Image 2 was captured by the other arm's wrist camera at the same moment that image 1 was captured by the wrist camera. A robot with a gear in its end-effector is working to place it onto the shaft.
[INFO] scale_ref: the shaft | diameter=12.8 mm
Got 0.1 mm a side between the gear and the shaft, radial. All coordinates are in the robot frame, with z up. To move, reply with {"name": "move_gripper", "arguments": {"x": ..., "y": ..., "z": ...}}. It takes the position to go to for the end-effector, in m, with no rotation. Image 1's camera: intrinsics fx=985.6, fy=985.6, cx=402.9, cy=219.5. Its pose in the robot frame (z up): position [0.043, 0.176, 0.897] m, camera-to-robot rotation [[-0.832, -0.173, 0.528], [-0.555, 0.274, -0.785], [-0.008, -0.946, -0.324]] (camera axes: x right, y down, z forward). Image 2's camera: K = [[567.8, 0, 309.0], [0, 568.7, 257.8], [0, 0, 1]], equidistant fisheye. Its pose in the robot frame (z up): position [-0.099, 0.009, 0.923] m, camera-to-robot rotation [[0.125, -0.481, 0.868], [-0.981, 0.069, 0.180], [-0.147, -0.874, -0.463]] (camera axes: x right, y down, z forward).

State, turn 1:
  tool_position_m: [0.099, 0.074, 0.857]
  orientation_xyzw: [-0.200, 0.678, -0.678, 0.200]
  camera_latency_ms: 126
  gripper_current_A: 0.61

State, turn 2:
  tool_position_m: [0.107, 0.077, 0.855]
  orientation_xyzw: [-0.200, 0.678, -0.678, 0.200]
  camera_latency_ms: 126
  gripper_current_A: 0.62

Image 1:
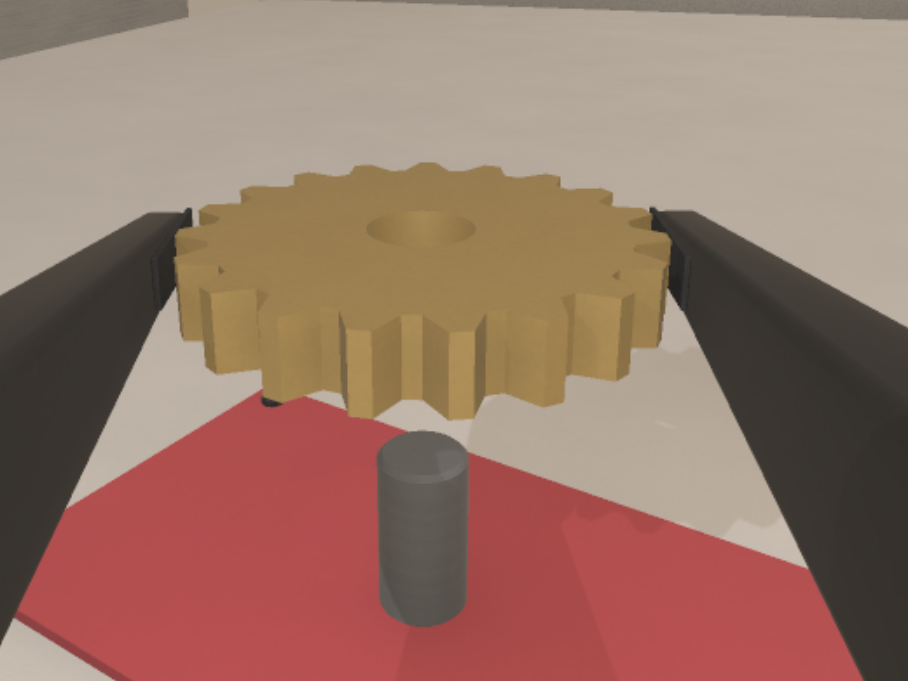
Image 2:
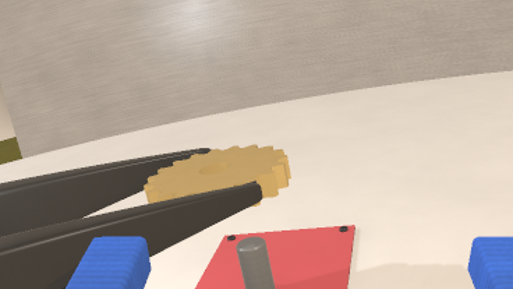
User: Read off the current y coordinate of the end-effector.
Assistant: 0.077 m
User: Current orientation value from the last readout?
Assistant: [-0.200, 0.678, -0.678, 0.200]
